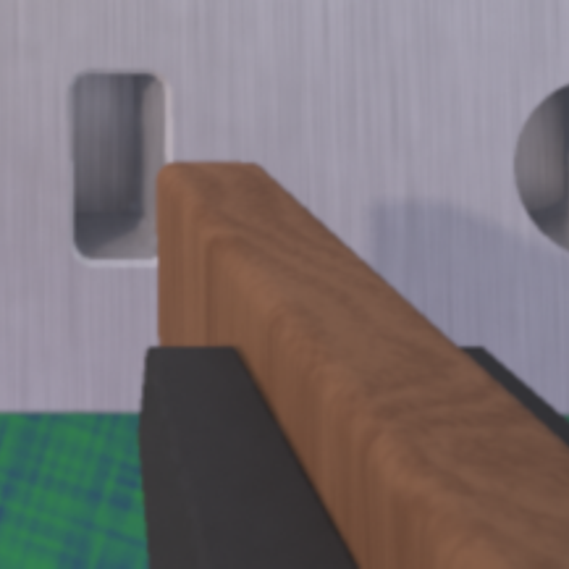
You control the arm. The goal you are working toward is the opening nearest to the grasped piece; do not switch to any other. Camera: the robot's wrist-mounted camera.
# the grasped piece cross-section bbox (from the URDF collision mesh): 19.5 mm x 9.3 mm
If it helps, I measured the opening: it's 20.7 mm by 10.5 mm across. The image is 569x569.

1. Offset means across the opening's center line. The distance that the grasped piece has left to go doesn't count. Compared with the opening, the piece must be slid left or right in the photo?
Left
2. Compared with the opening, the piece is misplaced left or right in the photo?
Right
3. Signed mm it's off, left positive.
-0.9 mm
